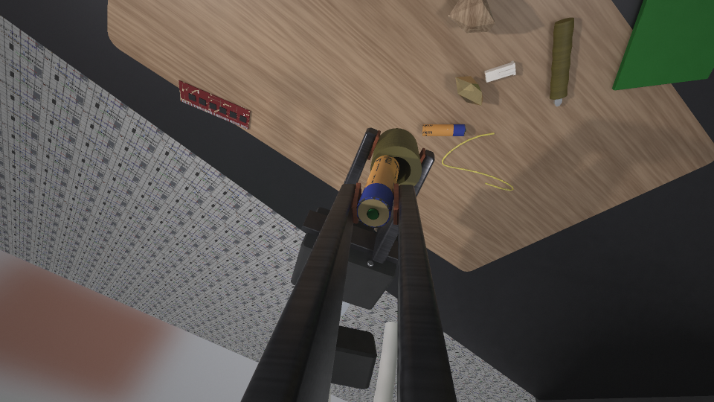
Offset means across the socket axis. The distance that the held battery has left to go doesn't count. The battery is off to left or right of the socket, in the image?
Left

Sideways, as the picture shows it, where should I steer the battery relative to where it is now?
Further right

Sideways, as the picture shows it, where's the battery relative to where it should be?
Too far left

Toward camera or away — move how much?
2.5 mm away from the camera.

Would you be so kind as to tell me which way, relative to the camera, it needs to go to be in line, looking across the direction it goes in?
Away from the camera

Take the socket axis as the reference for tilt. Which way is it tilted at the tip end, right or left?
right

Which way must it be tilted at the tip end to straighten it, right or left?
left
